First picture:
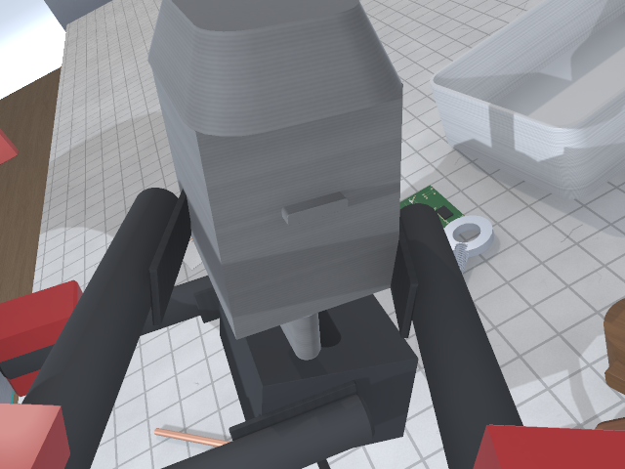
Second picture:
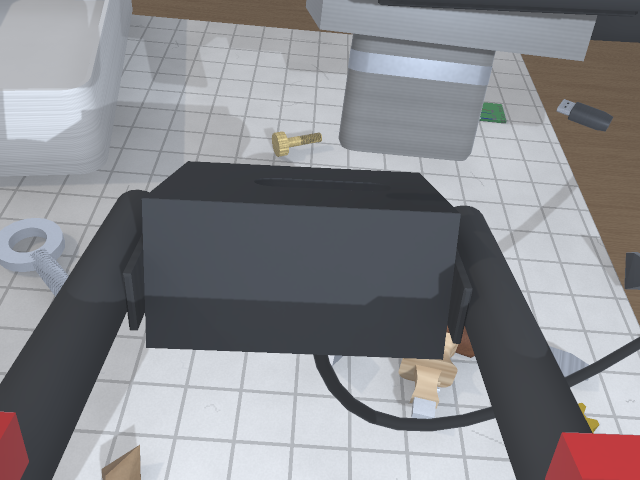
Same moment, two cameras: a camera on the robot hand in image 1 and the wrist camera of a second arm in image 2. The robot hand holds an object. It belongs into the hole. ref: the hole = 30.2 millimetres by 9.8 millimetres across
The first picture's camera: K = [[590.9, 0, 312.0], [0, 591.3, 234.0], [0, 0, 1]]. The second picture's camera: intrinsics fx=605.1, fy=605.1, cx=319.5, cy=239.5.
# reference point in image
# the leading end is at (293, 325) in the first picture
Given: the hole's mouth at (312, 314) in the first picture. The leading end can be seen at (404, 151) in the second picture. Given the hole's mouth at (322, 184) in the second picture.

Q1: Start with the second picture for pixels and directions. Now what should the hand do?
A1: Swing the object's tail end 5 deg left and 9 deg away from the camera, pivoting on its leading end. Turn it 4 deg clockwise, as seen from its tail end. Move the object 16.4 mm left and 9.6 mm away from the camera. Then slide it straight in.
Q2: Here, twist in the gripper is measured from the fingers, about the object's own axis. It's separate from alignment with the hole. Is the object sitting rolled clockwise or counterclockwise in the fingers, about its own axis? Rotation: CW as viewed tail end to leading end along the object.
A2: counterclockwise
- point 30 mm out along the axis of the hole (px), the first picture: (319, 225)
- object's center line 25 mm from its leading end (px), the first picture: (284, 249)
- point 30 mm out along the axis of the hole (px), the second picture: (330, 40)
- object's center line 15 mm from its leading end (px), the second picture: (418, 74)
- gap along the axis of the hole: 9.6 mm
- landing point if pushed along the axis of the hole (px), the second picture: (399, 198)
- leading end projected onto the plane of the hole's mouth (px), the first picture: (291, 354)
